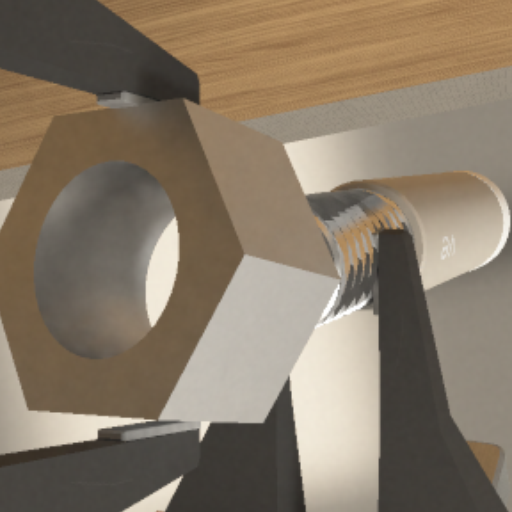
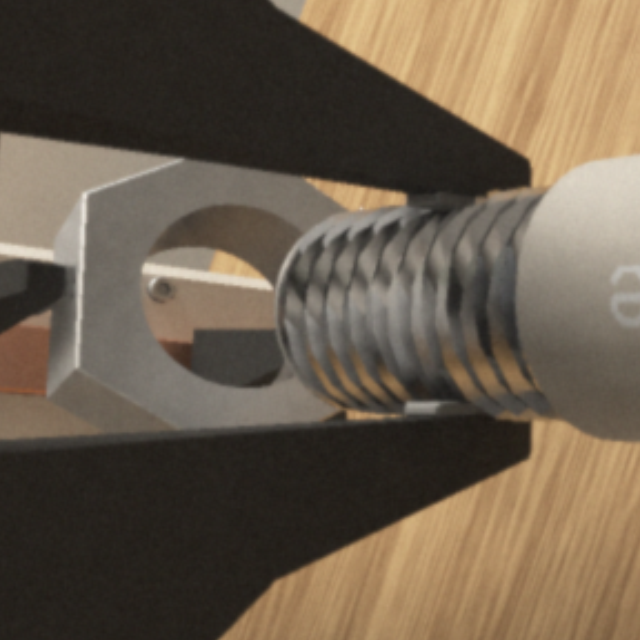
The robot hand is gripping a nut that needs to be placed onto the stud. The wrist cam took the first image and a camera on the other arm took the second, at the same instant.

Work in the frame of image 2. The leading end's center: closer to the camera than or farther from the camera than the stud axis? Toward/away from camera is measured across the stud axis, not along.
Farther

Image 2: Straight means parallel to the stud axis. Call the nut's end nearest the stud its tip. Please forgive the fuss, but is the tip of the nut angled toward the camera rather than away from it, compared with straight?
Yes

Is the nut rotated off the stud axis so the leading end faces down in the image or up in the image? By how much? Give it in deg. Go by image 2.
13° up
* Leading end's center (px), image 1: (210, 282)
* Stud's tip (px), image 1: (275, 269)
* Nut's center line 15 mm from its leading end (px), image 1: (134, 266)
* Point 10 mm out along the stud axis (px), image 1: (247, 276)
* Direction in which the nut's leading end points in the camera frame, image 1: [0.50, 0.10, 0.86]
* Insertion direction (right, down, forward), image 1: [0.34, -0.18, 0.92]
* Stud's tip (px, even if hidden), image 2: (360, 313)
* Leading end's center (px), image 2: (243, 295)
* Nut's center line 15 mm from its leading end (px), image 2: (211, 321)
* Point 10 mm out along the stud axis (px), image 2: (309, 315)
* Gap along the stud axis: 27.2 mm
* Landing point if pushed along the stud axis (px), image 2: (371, 286)
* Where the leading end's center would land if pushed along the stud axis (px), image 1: (293, 261)
